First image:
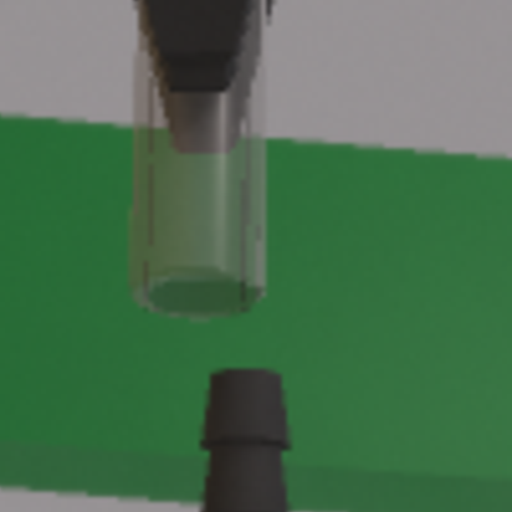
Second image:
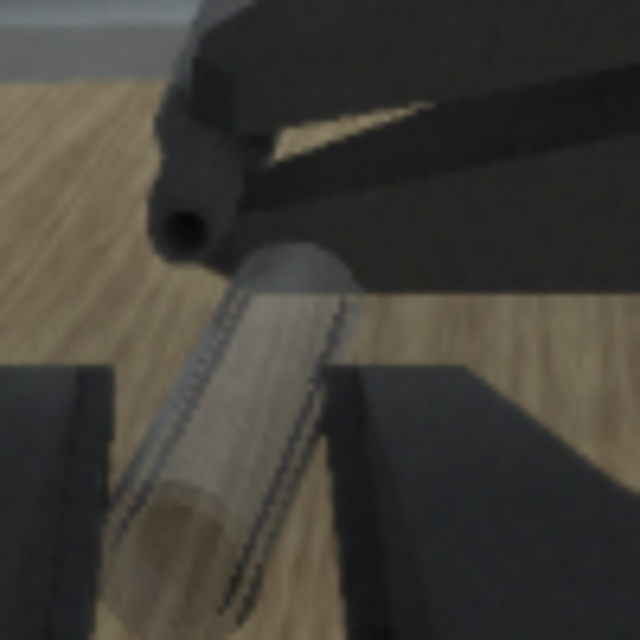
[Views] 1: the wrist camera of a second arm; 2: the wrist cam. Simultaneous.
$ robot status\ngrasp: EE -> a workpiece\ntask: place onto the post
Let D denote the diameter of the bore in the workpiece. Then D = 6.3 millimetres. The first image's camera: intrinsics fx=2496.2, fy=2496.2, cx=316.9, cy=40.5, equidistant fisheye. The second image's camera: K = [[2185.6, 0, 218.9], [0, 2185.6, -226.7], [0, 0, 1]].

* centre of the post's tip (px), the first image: [245, 375]
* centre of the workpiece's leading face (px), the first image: [196, 297]
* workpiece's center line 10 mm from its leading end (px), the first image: [198, 152]
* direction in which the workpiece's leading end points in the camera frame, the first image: [0.00, 0.89, -0.46]
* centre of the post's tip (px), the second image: [184, 232]
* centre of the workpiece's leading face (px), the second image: [296, 305]
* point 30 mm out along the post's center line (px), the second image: [114, 452]
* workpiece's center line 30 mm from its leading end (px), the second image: [183, 547]
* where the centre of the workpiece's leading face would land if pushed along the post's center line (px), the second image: [300, 284]
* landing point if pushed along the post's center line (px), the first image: [195, 349]
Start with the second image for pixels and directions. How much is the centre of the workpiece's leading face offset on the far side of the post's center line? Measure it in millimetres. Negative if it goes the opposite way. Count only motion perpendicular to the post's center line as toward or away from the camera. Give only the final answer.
1.5
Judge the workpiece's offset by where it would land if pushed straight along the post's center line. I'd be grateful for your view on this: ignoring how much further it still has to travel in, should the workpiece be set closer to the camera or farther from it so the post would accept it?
closer
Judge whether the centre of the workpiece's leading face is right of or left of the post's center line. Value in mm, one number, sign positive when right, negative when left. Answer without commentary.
7.9
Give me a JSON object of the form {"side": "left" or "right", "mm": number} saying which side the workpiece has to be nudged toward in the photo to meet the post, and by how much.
{"side": "left", "mm": 7.9}
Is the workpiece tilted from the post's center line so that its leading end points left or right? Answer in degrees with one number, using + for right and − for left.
7
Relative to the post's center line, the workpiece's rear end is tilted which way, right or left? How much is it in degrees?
left, 7 degrees
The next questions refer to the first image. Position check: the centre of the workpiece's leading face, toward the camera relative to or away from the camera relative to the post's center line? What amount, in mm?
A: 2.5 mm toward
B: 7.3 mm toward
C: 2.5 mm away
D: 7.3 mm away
B
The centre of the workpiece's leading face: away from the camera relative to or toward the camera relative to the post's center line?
toward
